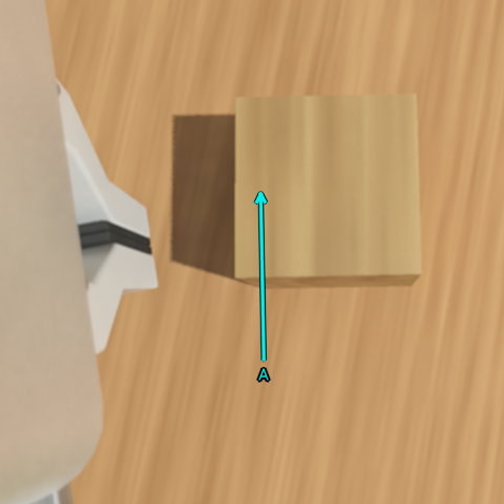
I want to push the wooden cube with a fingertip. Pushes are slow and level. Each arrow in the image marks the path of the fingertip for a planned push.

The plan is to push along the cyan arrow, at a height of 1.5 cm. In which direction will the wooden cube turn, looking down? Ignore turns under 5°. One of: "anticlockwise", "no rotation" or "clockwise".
clockwise
